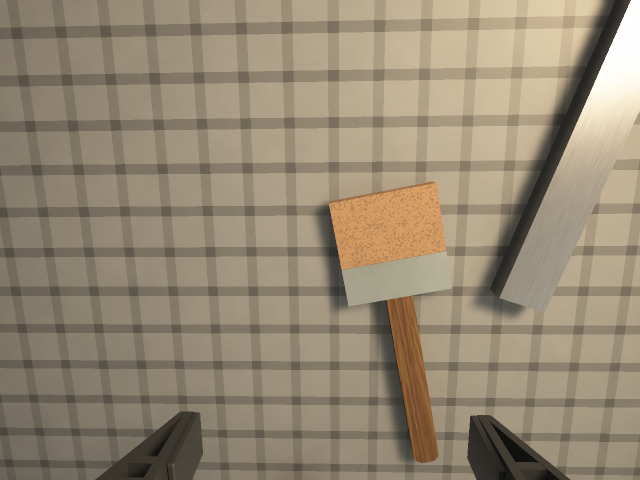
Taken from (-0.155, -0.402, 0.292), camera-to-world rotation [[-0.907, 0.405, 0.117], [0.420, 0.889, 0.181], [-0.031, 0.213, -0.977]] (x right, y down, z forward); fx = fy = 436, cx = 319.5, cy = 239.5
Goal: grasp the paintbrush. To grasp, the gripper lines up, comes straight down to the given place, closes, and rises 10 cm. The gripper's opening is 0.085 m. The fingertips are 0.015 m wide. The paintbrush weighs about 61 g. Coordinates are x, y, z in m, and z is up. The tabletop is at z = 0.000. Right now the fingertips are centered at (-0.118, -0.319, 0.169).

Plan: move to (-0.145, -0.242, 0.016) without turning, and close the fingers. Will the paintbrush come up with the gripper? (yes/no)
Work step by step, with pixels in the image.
Open fingertips: (353, 366) and (478, 367)
Their height above the table: 0.016 m
Way in: clear.
Between the pads: nothing. They close 0.004 m short of it.
Answer: no
